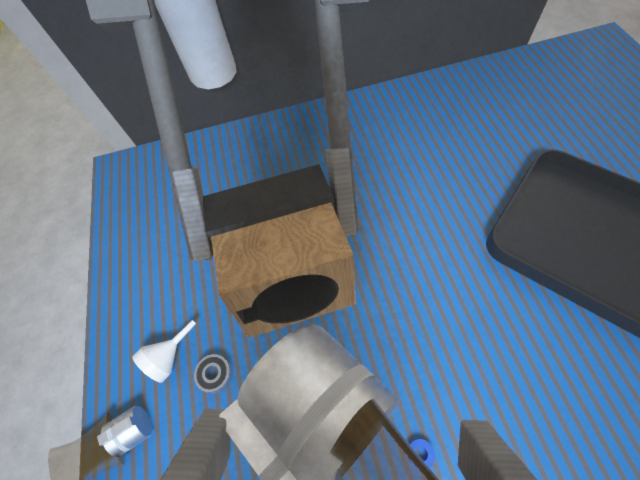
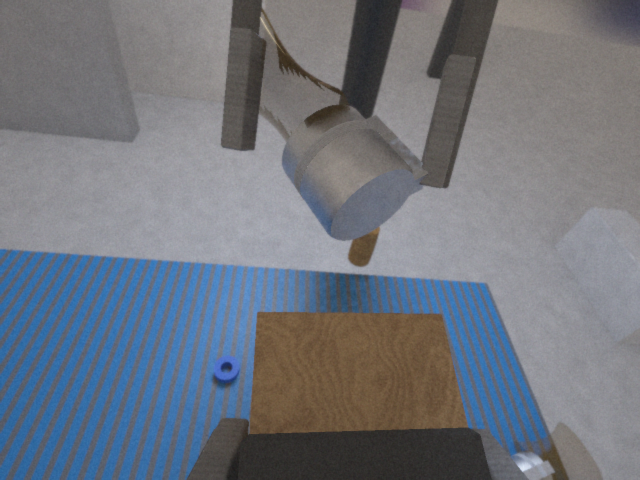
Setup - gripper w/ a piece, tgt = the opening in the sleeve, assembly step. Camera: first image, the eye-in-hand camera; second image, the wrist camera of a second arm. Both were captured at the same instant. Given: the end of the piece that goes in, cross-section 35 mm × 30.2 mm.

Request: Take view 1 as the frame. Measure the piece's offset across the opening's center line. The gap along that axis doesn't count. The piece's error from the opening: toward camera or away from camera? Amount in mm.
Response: Toward camera, 22.3 mm.
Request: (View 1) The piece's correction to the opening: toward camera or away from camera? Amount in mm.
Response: Away from camera, 22.3 mm.
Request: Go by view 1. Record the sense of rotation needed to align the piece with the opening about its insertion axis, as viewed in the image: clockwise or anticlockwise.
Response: anticlockwise
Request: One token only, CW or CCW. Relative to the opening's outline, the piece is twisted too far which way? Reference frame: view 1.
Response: CW
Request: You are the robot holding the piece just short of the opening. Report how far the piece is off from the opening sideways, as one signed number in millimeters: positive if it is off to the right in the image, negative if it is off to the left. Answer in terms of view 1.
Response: -9.5 mm
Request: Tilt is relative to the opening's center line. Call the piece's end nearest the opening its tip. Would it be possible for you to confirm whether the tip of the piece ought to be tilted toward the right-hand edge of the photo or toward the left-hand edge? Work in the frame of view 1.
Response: It ought to be tilted toward the right-hand edge.
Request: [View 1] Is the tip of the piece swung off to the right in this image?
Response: No.
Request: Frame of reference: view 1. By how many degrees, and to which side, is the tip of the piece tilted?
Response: 28° to the left
